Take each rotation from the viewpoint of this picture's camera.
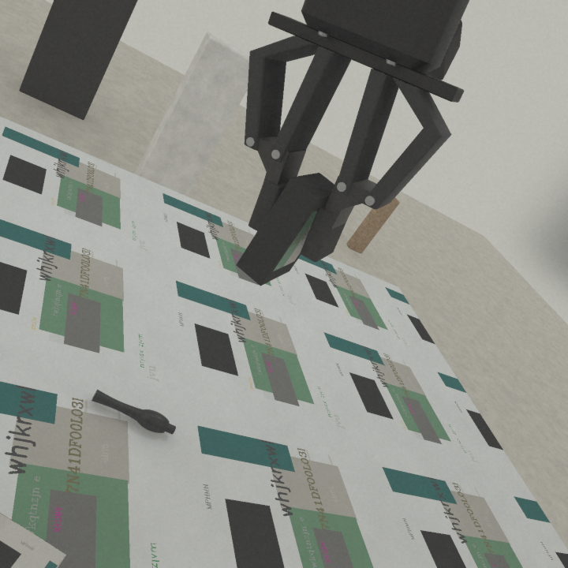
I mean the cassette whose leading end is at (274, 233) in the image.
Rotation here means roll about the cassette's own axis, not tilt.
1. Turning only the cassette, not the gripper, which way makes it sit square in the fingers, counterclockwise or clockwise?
counterclockwise

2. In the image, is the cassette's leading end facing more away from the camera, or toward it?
toward

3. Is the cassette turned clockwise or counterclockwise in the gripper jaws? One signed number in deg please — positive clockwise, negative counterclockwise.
11
